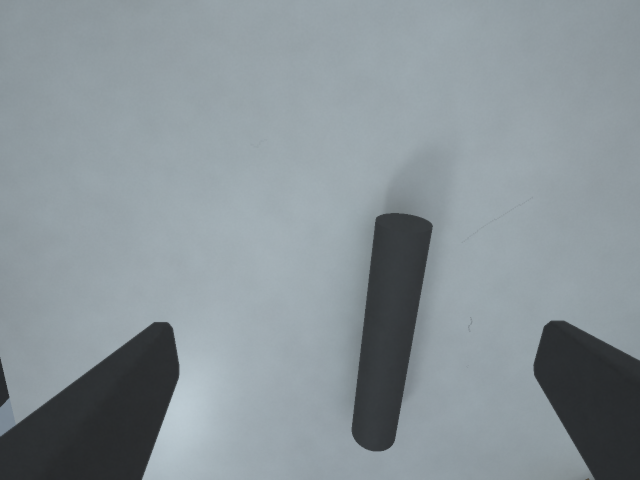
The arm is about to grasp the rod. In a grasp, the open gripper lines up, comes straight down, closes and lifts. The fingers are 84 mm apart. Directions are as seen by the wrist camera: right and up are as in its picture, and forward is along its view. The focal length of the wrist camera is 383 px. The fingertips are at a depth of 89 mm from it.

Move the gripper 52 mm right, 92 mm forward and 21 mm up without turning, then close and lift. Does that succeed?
Yes.

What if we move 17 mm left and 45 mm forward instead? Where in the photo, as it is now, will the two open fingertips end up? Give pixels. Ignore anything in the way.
(175, 311) and (415, 310)

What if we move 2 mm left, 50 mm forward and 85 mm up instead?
(223, 73) and (454, 74)

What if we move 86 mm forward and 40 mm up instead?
(247, 206) and (431, 206)

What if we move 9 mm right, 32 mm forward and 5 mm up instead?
(244, 302) and (509, 301)

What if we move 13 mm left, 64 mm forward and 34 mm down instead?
(203, 387) and (413, 385)

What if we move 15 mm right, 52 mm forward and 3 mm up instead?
(270, 299) and (498, 298)

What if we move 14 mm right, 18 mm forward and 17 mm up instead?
(252, 270) and (553, 269)
